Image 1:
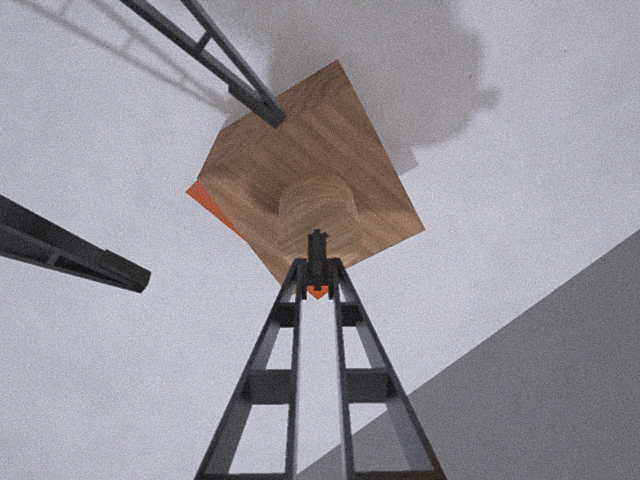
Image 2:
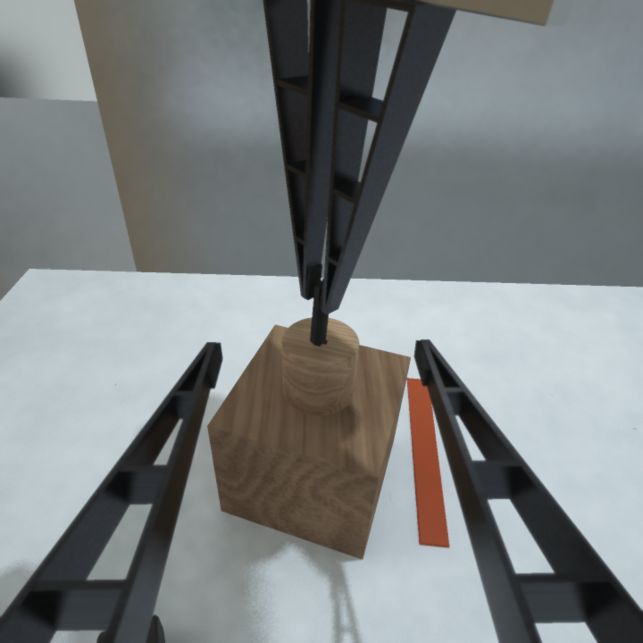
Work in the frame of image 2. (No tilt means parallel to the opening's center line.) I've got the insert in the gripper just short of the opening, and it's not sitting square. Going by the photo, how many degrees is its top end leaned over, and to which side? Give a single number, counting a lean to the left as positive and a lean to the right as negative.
-2.5°

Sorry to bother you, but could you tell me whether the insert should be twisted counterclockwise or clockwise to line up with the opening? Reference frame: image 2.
Counterclockwise

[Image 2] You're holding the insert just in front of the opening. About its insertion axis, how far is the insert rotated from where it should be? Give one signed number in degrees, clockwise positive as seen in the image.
+29.1°

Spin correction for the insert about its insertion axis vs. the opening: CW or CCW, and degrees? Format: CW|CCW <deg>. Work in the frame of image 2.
CCW 29.1

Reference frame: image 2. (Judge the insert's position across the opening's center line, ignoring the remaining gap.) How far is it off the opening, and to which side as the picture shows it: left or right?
0.8 mm to the left

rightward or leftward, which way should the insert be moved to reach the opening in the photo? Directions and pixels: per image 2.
rightward

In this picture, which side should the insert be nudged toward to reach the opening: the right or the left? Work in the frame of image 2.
It should be nudged toward the right.

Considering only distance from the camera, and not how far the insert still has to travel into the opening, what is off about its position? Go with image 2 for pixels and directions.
It is too close to the camera

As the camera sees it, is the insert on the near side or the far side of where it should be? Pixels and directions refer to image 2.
the near side
